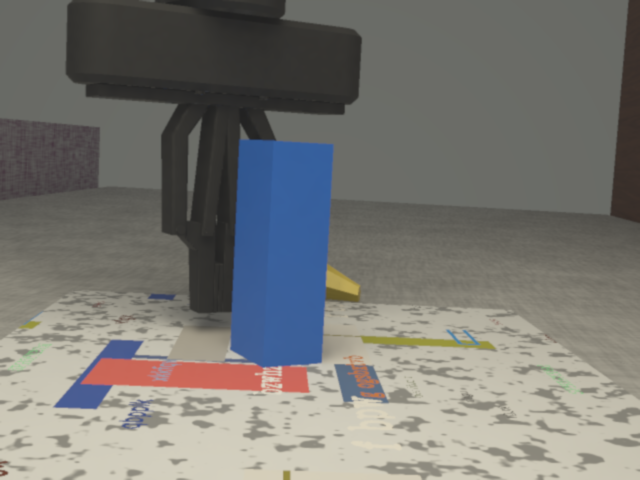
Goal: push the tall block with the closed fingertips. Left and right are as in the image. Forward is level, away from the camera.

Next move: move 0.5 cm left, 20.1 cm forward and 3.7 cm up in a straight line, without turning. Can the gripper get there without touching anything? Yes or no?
Yes
